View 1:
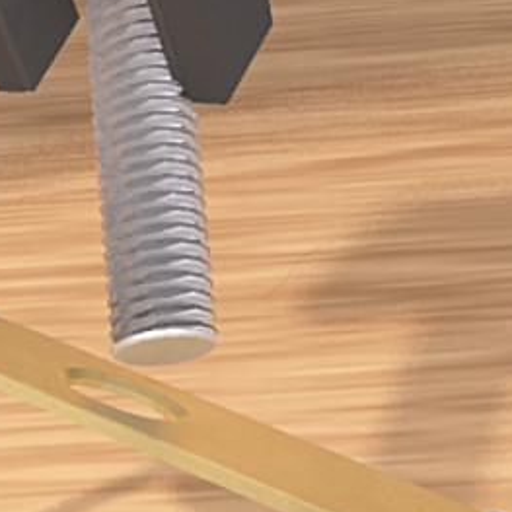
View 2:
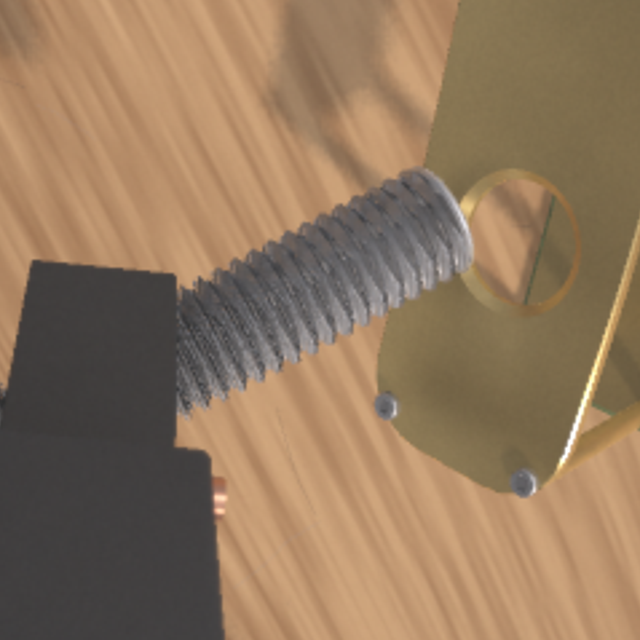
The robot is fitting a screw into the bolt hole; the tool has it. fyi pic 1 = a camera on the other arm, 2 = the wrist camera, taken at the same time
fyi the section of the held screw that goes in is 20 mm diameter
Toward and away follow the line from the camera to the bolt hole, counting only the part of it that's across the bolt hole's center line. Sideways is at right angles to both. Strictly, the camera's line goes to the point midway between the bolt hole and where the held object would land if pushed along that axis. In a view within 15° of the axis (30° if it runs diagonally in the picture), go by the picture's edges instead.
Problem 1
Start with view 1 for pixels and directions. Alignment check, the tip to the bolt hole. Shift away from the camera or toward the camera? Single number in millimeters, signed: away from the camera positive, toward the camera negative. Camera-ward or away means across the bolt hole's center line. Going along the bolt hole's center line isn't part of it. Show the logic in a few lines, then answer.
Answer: View 1: tip at (164, 351), bolt hole at (123, 393)
View 2: tip at (442, 217), bolt hole at (514, 243)
Let g be the gap along the axis, d the offset away from view 1's camera, and s the offset to the right in view 1
s ≈ 4.1 mm
In view 1 it looks 9.9 mm out along the axis: 0.97 g + 0.23 d = 9.9
In view 2 it looks 10.8 mm out along the axis: 0.5 g + 0.83 d - 0.26 s = 10.8
Solving: g = 8.0 mm, d = 9.5 mm
So: -9.5

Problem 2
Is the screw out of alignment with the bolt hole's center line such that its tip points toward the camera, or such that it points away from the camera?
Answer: toward

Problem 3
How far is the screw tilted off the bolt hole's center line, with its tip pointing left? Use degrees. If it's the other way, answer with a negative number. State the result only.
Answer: -25
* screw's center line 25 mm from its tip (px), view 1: (153, 226)
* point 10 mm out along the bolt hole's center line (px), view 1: (143, 343)
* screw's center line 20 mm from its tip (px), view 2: (339, 271)
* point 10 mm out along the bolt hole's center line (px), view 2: (484, 250)
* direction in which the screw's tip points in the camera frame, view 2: [0.89, -0.45, 0.11]
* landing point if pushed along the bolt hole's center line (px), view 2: (467, 213)
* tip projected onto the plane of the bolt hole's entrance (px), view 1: (148, 390)

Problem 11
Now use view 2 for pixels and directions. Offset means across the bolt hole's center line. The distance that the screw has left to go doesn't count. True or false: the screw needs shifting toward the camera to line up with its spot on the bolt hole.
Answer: True

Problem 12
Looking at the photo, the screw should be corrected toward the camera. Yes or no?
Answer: Yes

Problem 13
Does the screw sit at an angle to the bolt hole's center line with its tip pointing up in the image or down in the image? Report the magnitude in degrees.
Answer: 16° up

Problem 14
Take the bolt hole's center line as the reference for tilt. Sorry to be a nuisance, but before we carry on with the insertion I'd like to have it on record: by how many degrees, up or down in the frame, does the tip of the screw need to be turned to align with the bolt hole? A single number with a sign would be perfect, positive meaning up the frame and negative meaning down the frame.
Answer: -16°

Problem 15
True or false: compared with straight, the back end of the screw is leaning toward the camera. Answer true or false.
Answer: false
